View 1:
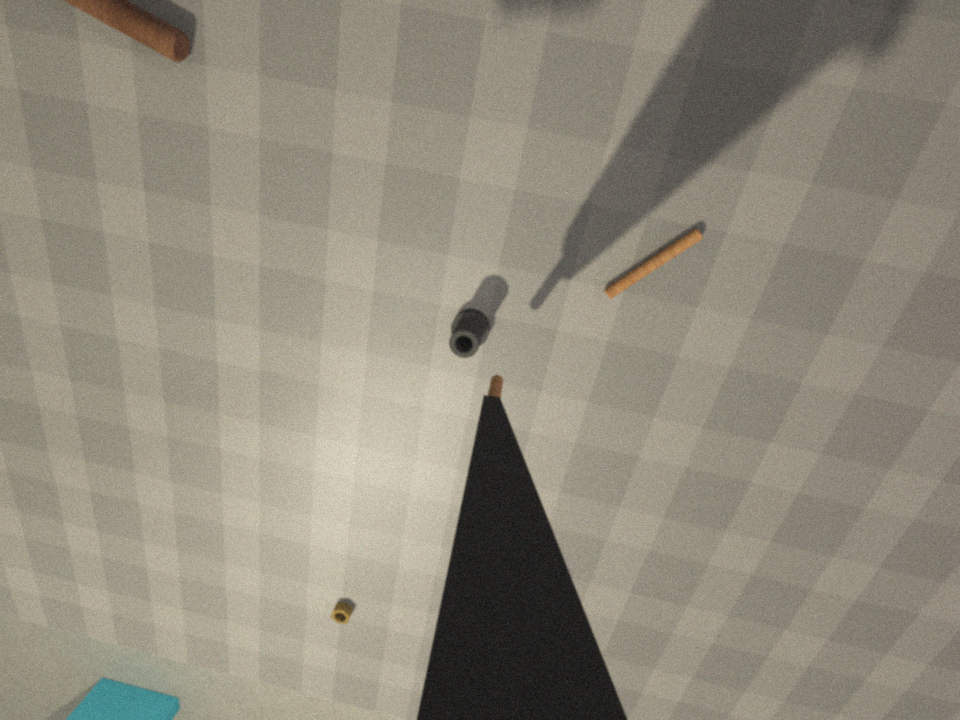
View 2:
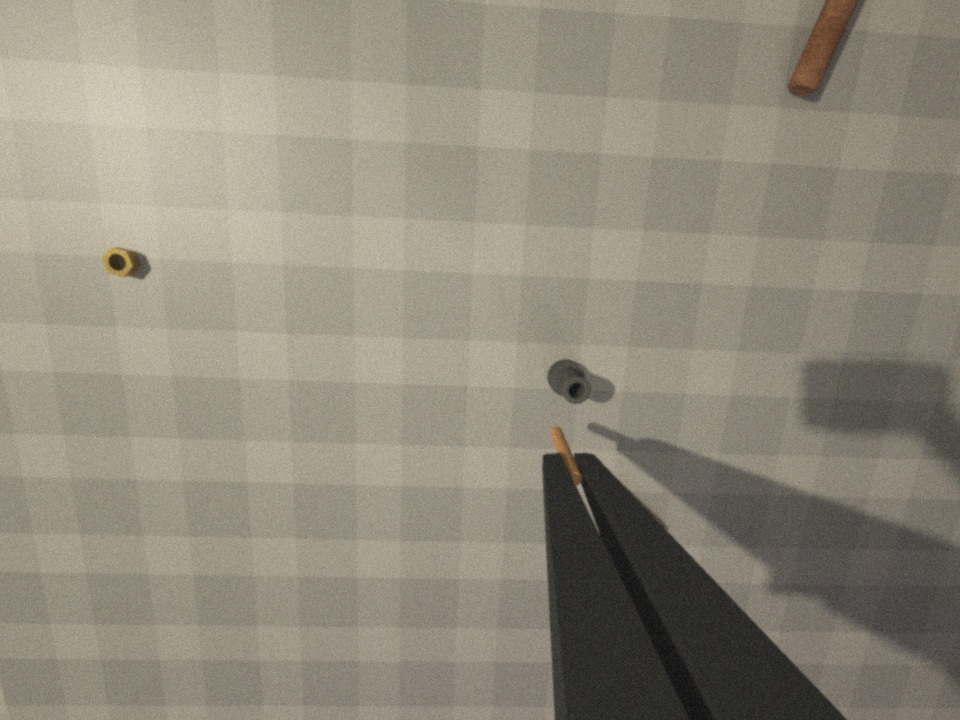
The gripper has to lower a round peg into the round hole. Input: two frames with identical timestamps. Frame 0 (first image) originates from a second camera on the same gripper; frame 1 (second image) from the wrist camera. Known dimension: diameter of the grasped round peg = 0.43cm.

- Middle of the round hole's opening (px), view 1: [463, 344]
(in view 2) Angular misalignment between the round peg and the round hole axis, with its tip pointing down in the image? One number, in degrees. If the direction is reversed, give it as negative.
0
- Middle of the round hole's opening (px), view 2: [577, 390]
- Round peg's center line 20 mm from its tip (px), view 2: [565, 455]
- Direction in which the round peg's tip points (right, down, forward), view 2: [0.02, -0.22, 0.97]
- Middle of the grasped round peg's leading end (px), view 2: [556, 431]
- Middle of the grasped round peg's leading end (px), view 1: [497, 380]
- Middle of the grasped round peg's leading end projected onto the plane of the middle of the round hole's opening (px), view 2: [552, 425]
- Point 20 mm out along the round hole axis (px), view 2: [592, 409]
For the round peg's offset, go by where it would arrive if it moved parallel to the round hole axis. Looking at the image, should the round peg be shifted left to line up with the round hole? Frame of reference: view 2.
No
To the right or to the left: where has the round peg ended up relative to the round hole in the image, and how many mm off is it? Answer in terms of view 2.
To the left, 9 mm
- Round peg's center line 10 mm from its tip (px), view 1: [494, 394]
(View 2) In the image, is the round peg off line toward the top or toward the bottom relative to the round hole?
Toward the bottom
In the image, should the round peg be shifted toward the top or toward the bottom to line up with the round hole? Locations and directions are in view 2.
Toward the top
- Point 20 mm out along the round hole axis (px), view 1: [454, 366]
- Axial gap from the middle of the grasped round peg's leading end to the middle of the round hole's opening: 6 mm
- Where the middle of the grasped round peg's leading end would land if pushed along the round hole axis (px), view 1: [498, 373]
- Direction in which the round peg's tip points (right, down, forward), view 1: [0.13, -0.41, 0.90]
